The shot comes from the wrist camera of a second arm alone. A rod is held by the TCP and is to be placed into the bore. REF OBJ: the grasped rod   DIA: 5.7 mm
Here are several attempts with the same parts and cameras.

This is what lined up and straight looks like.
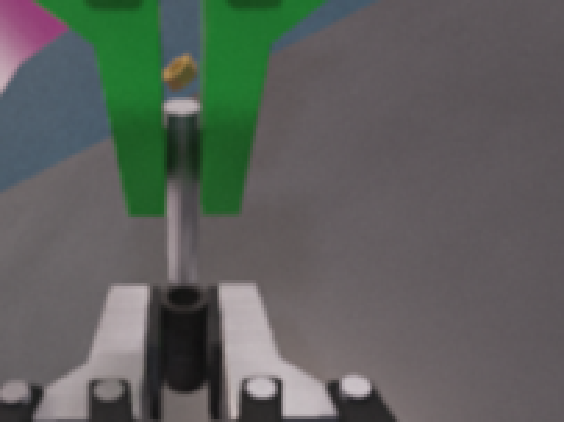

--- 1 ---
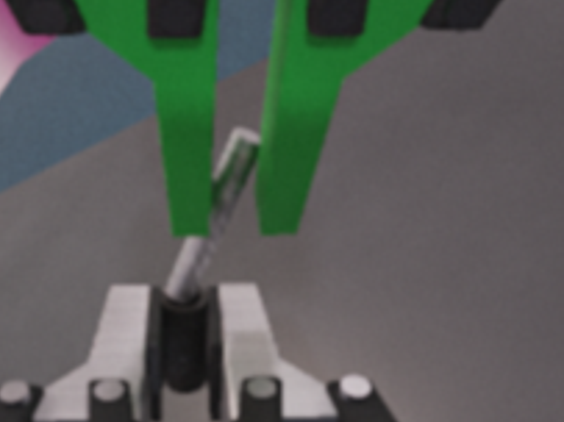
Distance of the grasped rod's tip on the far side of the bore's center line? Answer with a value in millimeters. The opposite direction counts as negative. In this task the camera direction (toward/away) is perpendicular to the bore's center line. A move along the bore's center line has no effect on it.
-0.7

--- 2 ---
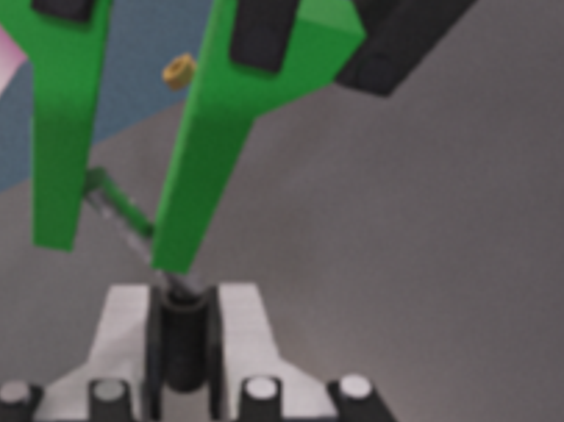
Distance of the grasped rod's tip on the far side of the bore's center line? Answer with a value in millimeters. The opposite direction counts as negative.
0.6

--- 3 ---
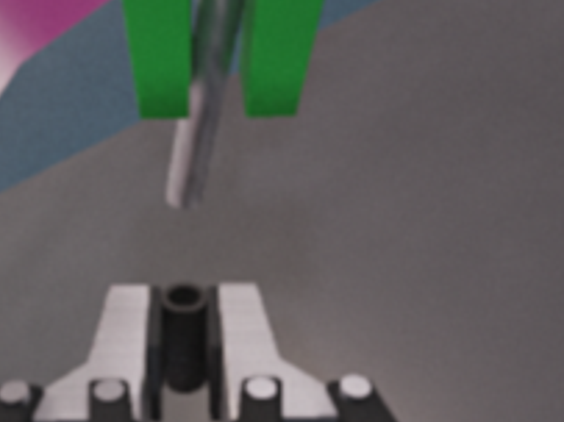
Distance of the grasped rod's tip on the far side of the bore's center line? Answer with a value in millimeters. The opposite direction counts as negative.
-10.6

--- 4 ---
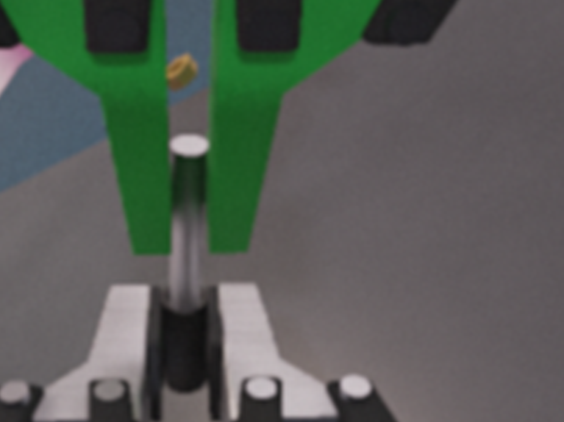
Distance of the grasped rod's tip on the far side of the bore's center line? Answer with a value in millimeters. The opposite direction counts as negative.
-4.2

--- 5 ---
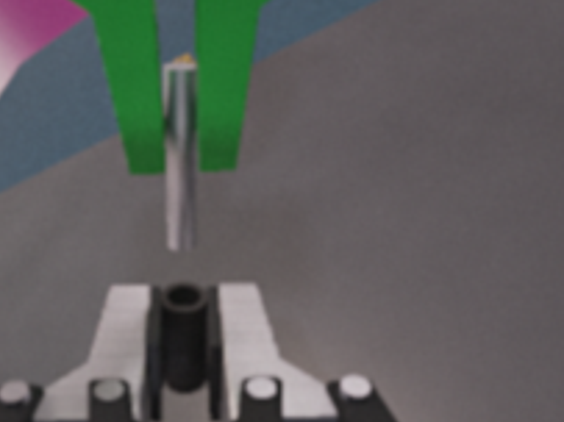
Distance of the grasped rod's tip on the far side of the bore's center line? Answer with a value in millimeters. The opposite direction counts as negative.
7.1

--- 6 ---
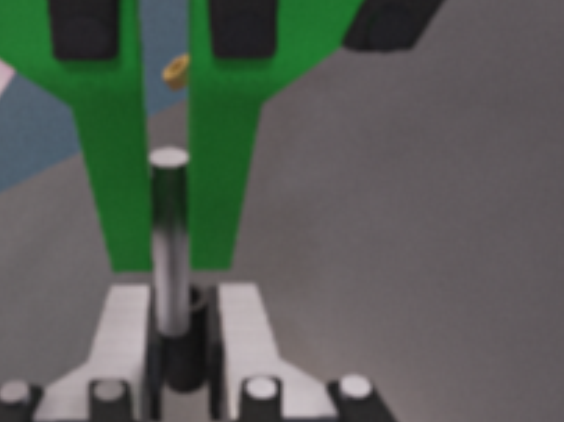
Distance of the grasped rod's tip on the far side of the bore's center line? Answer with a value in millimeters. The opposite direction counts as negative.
-10.6

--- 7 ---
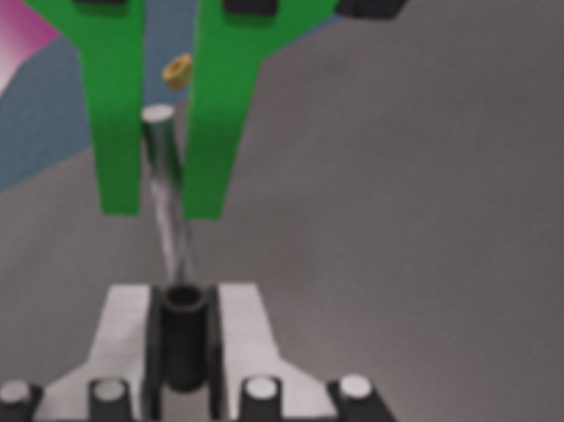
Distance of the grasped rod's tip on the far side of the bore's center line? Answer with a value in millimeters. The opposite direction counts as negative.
2.9
